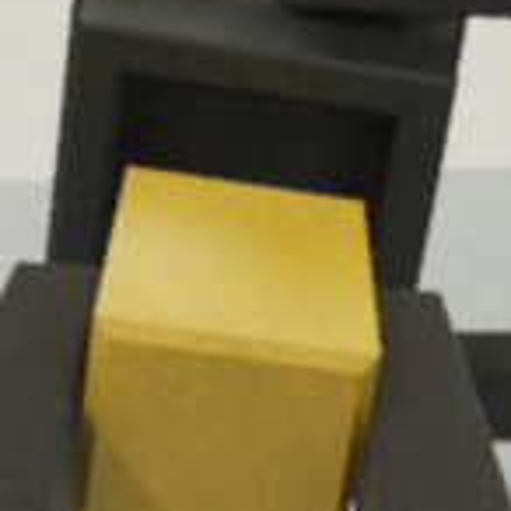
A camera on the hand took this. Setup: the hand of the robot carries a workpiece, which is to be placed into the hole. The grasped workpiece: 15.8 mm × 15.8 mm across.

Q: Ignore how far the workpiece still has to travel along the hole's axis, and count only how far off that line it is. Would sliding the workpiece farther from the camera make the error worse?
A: Yes

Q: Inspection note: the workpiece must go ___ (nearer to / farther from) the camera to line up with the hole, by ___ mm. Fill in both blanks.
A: Nearer to, 1 mm

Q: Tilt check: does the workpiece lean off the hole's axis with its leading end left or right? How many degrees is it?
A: 0°

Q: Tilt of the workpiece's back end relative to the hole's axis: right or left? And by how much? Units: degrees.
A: 0°

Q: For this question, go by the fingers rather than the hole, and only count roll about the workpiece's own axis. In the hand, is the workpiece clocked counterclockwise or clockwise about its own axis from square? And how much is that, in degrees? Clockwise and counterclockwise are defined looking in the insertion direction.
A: clockwise, 4°
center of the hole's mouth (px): (243,232)
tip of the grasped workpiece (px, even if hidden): (229,289)
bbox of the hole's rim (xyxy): [95, 81, 398, 372]
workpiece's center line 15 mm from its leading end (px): (224,378)
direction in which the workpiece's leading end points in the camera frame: [-0.02, -0.46, 0.89]
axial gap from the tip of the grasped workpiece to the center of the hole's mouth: 9 mm
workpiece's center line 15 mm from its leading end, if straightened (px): (224,378)
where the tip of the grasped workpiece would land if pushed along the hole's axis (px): (232,245)
